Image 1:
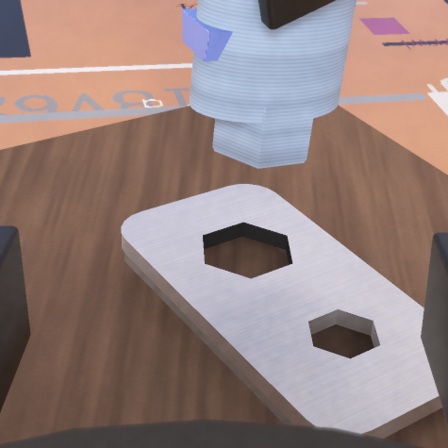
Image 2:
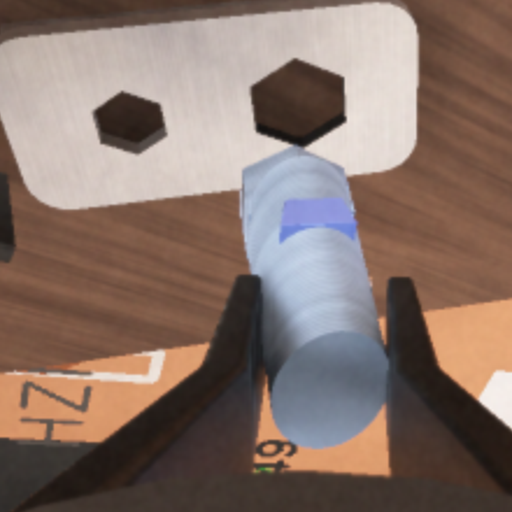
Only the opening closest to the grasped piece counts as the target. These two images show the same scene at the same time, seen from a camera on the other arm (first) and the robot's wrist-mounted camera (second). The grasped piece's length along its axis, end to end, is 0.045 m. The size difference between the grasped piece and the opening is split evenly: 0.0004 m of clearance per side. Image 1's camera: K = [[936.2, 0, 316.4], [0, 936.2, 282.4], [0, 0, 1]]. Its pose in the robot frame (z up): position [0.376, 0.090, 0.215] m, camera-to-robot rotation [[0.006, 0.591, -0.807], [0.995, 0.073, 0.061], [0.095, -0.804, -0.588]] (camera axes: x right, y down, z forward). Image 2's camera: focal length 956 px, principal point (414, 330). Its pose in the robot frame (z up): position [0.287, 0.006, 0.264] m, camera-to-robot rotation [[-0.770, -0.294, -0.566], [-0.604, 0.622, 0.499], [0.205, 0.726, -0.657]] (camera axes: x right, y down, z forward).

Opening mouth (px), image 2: (299, 105)
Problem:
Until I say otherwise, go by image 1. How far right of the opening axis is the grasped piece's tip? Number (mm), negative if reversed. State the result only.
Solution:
1.3
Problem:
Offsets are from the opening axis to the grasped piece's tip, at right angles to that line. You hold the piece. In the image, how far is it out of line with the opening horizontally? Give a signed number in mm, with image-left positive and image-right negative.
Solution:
-1.3 mm
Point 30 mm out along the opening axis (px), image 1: (254, 122)
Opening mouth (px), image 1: (247, 249)
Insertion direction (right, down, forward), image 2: [-0.20, -0.73, 0.66]
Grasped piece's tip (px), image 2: (291, 187)
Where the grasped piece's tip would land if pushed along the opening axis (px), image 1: (252, 263)
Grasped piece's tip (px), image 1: (260, 146)
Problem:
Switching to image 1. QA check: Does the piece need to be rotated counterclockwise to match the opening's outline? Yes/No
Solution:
Yes
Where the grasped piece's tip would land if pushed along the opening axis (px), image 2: (274, 99)
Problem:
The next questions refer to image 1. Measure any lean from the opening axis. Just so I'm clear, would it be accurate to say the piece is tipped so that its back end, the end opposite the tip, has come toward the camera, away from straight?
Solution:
No
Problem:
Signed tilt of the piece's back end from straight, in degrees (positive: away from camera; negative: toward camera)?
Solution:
+3°
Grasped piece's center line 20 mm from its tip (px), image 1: (273, 45)
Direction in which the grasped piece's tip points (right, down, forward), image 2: [-0.21, -0.77, 0.60]
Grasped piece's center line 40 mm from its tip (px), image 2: (325, 366)
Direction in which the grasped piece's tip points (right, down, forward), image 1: [-0.15, 0.83, 0.54]
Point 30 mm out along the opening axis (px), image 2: (320, 201)
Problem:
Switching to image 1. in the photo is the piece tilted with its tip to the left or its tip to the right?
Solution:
left
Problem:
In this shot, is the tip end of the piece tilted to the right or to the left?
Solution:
It's tilted to the left.
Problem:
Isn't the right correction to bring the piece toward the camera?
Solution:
No
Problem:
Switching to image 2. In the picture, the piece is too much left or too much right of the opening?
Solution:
Too much left
